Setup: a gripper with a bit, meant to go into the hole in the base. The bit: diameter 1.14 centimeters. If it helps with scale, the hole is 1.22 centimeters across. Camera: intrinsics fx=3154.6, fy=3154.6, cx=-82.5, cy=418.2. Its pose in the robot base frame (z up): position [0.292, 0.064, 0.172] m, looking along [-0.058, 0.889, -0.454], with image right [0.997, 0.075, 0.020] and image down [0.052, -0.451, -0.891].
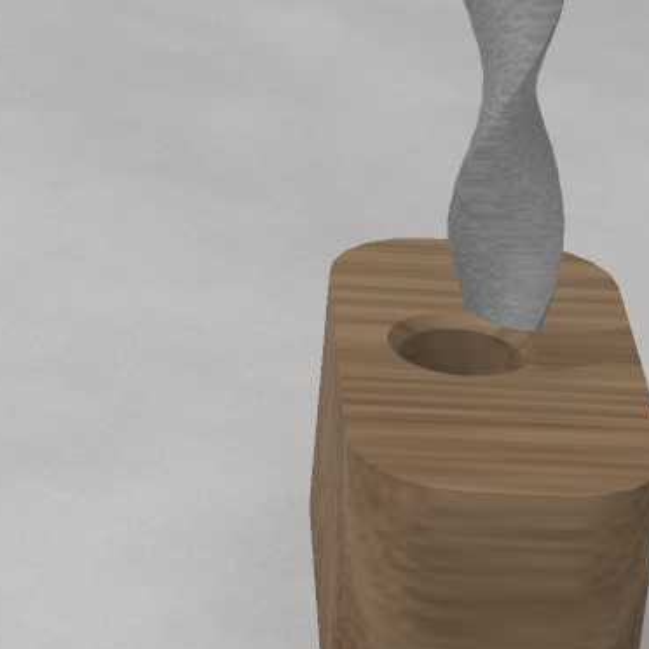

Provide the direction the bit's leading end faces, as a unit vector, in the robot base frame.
[0.07, -0.12, -0.99]

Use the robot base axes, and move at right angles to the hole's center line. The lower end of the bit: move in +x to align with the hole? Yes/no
No

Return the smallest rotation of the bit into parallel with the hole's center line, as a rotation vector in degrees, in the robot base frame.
[7, 4, 0]

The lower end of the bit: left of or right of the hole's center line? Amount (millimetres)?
Right, 3.7 mm

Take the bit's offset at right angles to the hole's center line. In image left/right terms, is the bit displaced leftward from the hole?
No

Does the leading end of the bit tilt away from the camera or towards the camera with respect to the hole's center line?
Towards

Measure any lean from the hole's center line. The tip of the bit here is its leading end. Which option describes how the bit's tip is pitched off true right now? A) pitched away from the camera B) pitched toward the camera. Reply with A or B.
B

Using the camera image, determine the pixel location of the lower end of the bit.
(503, 314)

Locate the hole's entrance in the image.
(461, 343)

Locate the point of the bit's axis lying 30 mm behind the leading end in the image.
(511, 16)

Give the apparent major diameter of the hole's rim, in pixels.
124 px

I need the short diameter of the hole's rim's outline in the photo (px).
52 px

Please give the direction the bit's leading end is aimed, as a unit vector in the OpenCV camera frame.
[0.04, 0.94, 0.34]

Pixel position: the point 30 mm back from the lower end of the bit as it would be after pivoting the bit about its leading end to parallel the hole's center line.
(536, 27)

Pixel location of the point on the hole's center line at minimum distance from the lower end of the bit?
(464, 313)

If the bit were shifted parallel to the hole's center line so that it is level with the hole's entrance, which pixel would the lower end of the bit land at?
(499, 344)
